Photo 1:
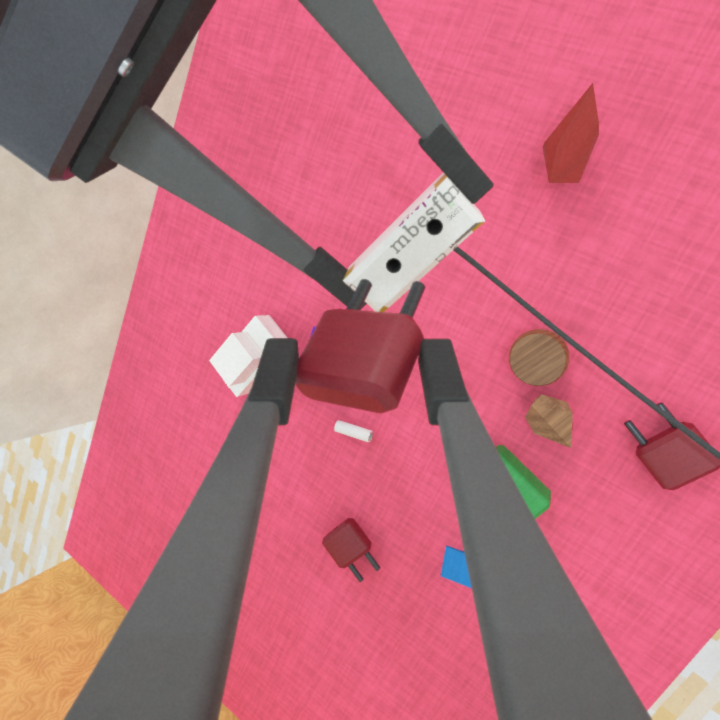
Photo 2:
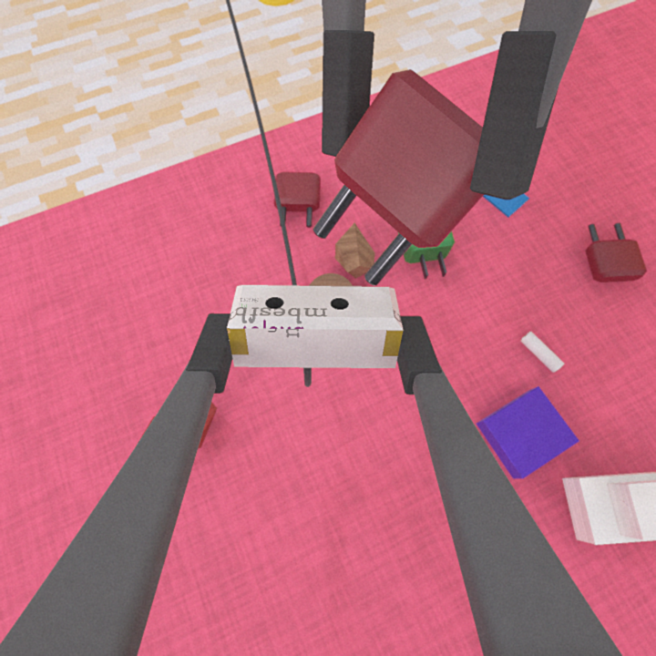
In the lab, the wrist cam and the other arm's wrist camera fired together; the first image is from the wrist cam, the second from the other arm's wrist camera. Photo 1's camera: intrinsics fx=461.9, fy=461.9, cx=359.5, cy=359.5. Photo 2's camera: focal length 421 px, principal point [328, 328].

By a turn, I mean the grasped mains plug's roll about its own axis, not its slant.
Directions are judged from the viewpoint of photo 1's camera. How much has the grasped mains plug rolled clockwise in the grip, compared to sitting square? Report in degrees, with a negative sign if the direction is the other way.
-23
